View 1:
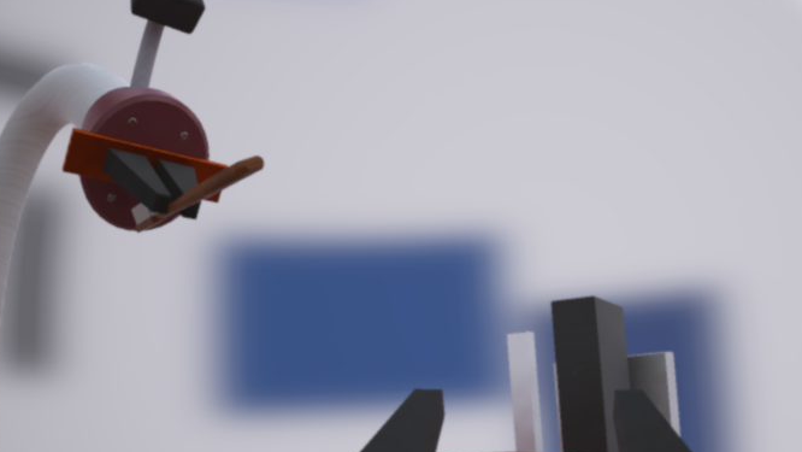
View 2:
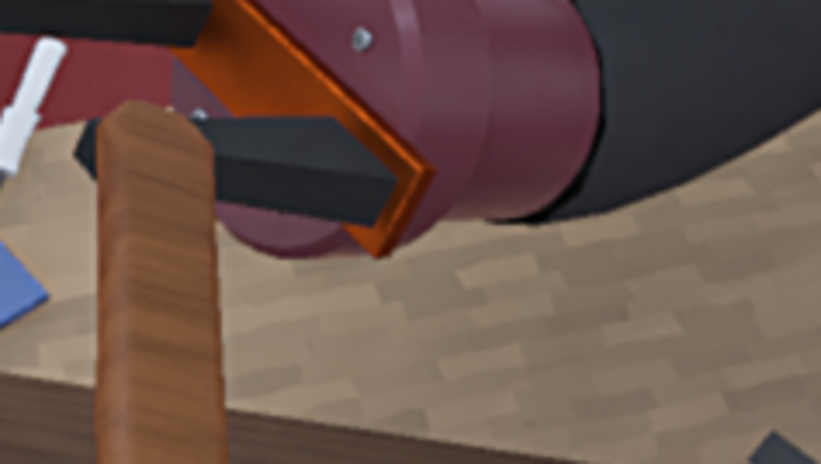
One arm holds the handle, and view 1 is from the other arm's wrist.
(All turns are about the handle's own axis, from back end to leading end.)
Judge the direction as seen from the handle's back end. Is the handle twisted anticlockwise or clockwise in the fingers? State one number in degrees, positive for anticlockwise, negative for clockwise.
-29

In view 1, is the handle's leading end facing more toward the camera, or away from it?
Toward

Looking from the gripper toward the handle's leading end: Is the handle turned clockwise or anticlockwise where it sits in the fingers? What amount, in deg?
Clockwise, 29°
